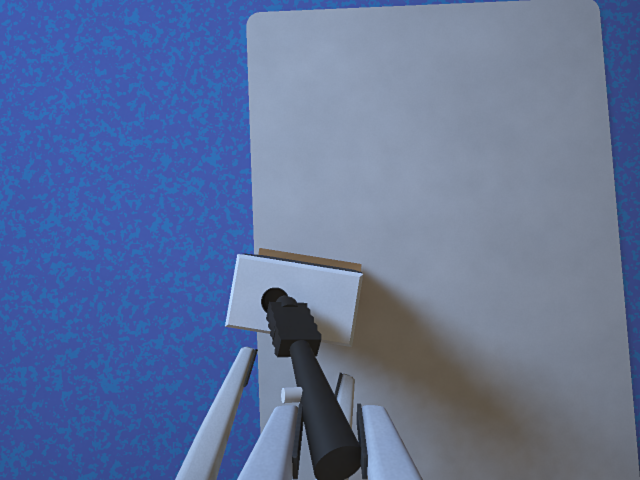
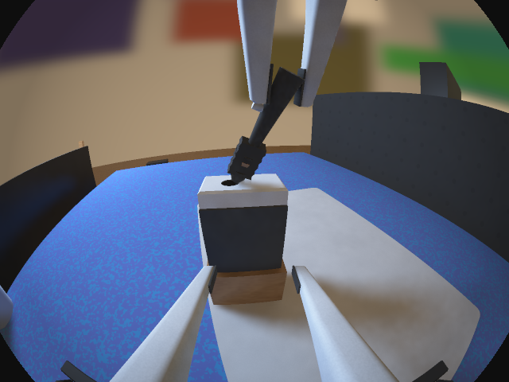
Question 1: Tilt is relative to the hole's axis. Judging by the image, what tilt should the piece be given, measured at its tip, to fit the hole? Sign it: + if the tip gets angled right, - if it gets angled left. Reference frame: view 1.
17°

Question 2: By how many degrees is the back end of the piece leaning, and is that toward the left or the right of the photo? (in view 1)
17°, toward the right.

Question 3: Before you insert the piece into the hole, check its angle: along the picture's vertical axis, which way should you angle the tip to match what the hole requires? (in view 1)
Down

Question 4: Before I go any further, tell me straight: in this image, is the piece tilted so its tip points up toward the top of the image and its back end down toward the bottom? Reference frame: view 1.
Yes

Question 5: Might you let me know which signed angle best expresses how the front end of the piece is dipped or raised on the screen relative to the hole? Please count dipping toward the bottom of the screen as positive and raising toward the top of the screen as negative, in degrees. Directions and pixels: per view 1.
-26°

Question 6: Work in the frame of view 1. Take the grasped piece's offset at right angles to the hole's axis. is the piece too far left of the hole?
no

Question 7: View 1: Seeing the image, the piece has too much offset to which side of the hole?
The right

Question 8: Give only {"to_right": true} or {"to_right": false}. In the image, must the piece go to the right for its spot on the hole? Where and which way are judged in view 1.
{"to_right": false}
